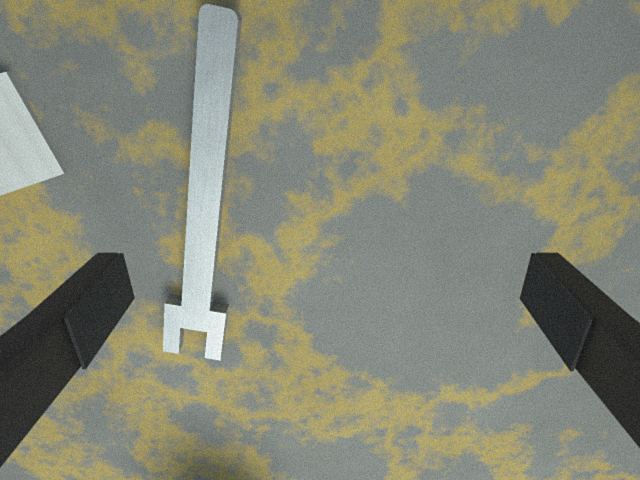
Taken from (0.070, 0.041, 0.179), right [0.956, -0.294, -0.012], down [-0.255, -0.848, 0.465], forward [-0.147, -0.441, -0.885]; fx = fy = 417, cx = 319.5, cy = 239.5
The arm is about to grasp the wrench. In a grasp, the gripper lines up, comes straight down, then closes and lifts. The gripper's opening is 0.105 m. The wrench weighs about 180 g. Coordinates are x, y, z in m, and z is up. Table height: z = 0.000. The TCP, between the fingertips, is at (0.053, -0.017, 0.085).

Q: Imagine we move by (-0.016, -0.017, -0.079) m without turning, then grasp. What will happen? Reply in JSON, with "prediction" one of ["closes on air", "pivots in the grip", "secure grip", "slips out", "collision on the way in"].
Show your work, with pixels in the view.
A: Open fingertips: (188, 220) and (418, 220)
Their height above the table: 0.006 m
Way in: a finger hits the wrench at (186, 224).
Answer: {"prediction": "collision on the way in"}

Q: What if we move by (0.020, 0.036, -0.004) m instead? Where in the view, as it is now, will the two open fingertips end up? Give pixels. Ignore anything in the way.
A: (138, 120) and (595, 118)

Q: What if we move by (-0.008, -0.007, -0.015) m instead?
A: (136, 273) and (478, 273)

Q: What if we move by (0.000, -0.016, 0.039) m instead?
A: (88, 446) and (615, 449)
